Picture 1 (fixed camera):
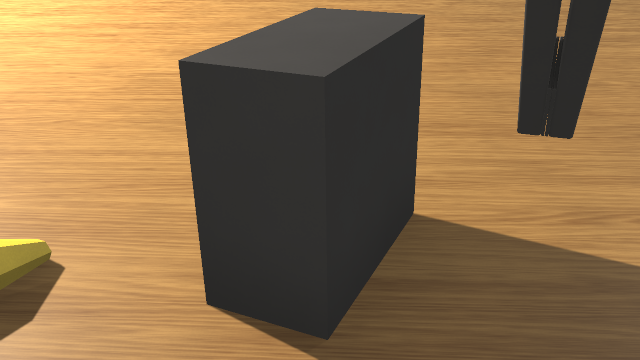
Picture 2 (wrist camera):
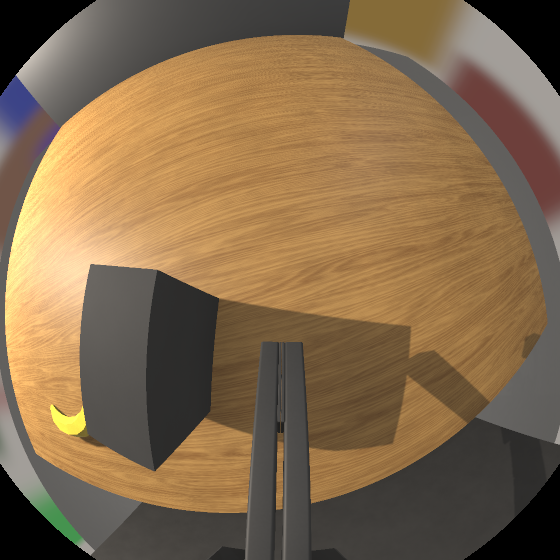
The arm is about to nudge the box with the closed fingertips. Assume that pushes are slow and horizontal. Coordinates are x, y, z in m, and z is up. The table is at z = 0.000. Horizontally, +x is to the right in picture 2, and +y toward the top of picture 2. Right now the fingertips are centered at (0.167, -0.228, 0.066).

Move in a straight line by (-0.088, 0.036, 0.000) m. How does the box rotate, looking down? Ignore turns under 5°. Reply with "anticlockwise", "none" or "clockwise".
anticlockwise

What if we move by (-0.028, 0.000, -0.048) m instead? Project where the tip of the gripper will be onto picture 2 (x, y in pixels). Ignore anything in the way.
(242, 343)

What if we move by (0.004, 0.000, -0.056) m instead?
(286, 343)
